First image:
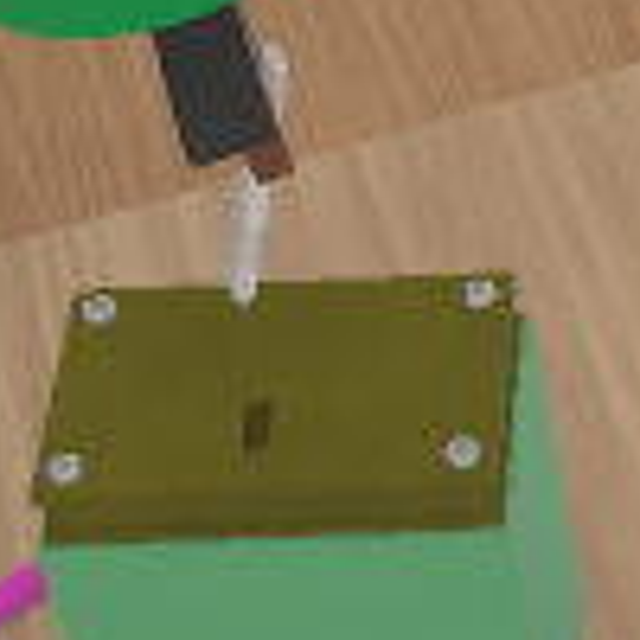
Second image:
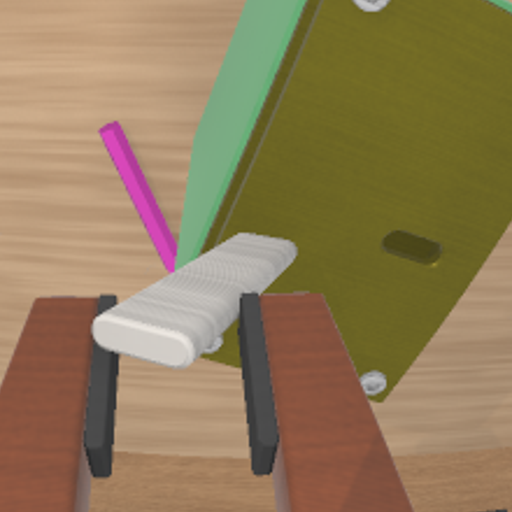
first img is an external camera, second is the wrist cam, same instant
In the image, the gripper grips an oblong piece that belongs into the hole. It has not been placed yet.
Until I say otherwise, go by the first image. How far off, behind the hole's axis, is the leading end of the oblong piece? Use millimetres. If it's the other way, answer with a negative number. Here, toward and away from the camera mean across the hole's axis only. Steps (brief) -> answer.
The first image: tip at [239, 292], hole at [255, 423]
The second image: tip at [265, 247], hole at [413, 249]
Let g be the gap along the axis, d the offset away from the first image's camera, and s the offset to the right in the first image
s ≈ 3.2 mm
In the first image it looks 22.2 mm out along the axis: 0.66 g + 0.75 d = 22.2
In the second image it looks -9.1 mm out along the axis: 0.62 g - 0.38 d - 0.69 s = -9.1
Solving: g = 4.6 mm, d = 25.6 mm
Answer: 25.6
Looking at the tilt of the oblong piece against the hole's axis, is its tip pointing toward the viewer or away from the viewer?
Toward
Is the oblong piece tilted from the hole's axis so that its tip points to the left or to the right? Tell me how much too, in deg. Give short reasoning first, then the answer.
Tip at [239, 292]
30 mm back along its center line: [262, 132]
If it were straight, that would be at [207, 172]
The difference has a component of 64.8 px to the right
At about 6.05 px/mm, that's 64.8 / 6.05 = 10.7 mm
Its rear end leans asin(10.7 / 30) = 21° that way, so its tip points to the left
Answer: 21° left
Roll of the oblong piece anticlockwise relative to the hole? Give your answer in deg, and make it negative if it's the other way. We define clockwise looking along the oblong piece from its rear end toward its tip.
18
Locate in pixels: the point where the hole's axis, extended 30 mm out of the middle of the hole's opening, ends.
[222, 304]
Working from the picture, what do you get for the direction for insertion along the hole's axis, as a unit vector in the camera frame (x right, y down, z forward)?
[0.07, 0.76, 0.65]
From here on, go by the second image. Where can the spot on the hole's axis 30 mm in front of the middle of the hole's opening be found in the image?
[462, 378]
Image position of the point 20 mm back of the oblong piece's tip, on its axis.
[224, 278]
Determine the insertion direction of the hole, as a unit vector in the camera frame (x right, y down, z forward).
[0.07, -0.45, 0.89]
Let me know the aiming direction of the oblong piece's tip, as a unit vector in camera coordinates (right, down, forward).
[0.37, -0.07, 0.93]
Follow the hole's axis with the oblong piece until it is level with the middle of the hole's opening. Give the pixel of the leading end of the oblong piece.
[264, 231]
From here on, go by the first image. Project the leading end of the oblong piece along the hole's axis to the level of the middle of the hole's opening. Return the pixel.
[244, 309]
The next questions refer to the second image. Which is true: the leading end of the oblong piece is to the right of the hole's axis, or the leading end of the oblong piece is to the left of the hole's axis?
Left
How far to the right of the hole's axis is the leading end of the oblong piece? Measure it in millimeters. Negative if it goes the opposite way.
-23.2
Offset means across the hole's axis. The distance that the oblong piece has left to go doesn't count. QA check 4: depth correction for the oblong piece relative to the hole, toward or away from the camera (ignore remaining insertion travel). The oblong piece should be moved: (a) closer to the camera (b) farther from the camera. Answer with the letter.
b
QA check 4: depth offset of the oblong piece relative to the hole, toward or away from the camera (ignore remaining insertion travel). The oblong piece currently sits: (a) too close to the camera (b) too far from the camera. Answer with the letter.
a
